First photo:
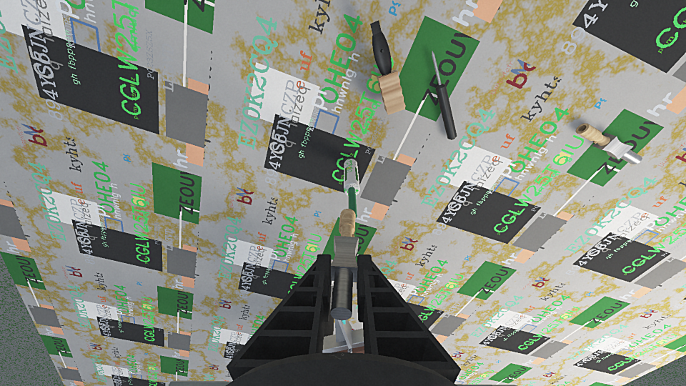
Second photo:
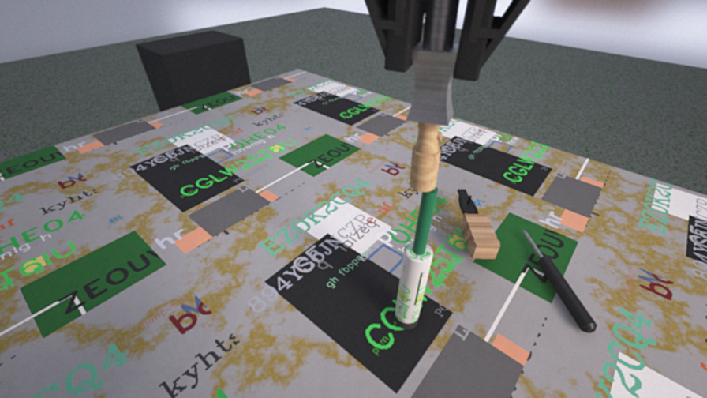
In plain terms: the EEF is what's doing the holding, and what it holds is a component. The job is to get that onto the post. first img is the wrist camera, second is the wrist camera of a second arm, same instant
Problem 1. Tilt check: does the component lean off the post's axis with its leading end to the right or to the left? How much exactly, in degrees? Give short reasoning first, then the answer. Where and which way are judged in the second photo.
Leading end at (422, 184)
50 mm back along its center line: (436, 58)
If it were straight, that would be at (443, 58)
The difference has a component of 7.4 px to the left
At about 3.16 px/mm, that's 7.4 / 3.16 = 2.3 mm
Its rear end leans asin(2.3 / 50) = 3° that way, so its leading end points to the right
Answer: Right, 3°

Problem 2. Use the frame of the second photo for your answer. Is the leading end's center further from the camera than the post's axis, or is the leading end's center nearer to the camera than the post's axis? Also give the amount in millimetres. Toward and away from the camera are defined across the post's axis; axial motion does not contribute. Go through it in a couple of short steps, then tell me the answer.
The second photo: leading end at (422, 184), post at (430, 188)
The first photo: leading end at (347, 214), post at (352, 215)
Let g be the gap along the axis, d the offset away from the second photo's camera, and s the offset to the right in the second photo
s ≈ -3.4 mm
In the second photo it looks 1.1 mm out along the axis: 0.82 g + 0.58 d + 0.01 s = 1.1
In the first photo it looks -0.9 mm out along the axis: 0.59 g - 0.81 d - 0.03 s = -0.9
Solving: g = 0.3 mm, d = 1.5 mm
Answer: Further, 1.5 mm

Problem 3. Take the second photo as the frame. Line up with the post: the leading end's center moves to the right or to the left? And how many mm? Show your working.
Leading end at (422, 184), post at (430, 188)
Gap along the axis ≈ 0.4 mm
Pushed straight on, it lands at (422, 185)
Its miss has a component of 8.5 px to the left
Scale that way ≈ 2.47 px/mm
Offset = 8.5 / 2.47 = 3.4 mm
Answer: Right, 3.4 mm
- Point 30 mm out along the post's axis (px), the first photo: (354, 244)
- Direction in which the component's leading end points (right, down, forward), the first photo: [0.06, -0.51, 0.86]
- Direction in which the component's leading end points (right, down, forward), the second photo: [0.04, 0.79, 0.61]
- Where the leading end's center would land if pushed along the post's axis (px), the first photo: (347, 214)

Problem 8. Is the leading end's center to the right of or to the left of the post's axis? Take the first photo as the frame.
Left
